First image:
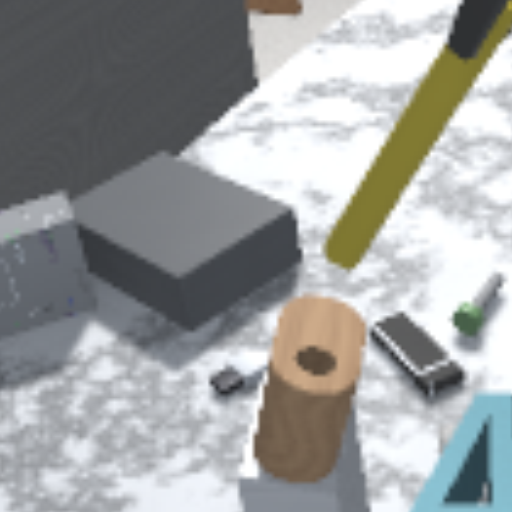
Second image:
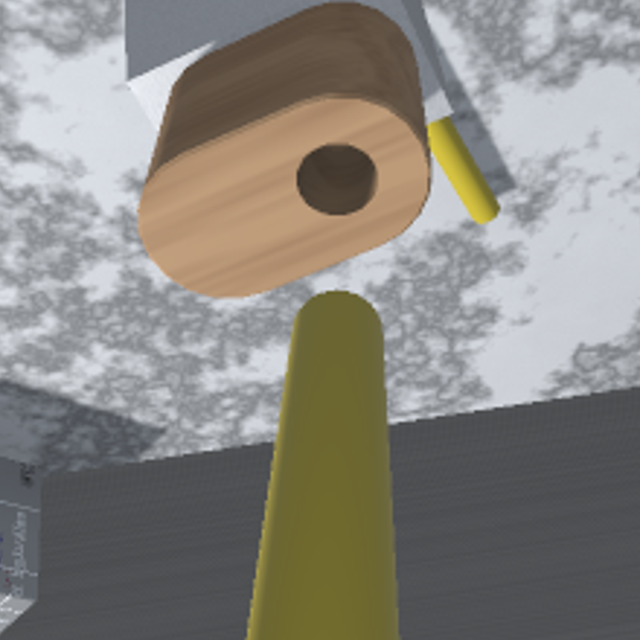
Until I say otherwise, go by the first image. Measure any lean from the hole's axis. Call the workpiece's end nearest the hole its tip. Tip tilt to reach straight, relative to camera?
5° toward the camera.
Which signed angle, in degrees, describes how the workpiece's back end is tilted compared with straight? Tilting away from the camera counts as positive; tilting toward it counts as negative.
-5°
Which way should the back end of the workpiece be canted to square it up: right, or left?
It should be canted left.
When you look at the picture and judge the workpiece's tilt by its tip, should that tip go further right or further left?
The tip should go further right.
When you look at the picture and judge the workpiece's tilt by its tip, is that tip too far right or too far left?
The tip is too far left.
